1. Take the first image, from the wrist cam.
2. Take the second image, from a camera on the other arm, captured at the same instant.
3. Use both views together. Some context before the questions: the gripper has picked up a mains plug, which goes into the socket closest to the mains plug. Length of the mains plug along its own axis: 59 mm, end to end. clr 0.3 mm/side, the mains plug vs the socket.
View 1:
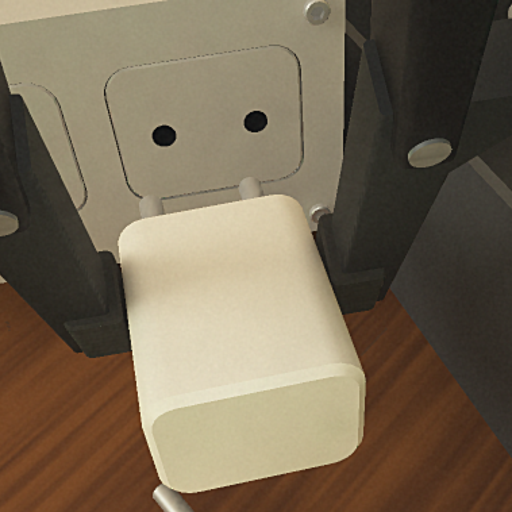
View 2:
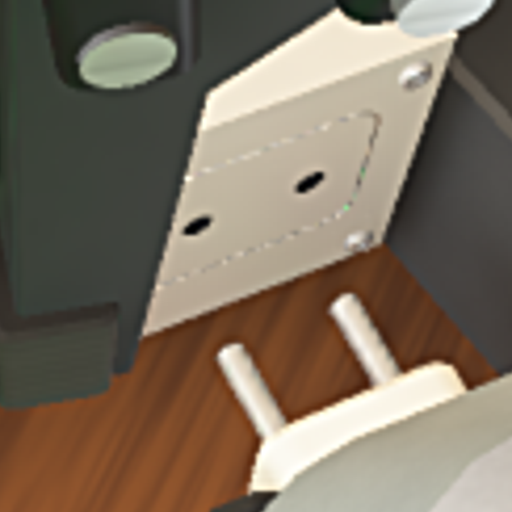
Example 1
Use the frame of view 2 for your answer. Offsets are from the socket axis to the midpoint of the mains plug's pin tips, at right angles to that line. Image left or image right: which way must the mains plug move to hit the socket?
Image right
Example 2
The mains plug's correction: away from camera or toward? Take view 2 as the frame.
Away from the camera.
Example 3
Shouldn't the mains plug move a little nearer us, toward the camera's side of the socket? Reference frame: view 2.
No
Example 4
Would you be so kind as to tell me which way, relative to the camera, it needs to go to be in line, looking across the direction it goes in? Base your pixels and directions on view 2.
Away from the camera
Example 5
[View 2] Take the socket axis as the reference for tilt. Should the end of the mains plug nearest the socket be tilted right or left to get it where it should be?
right
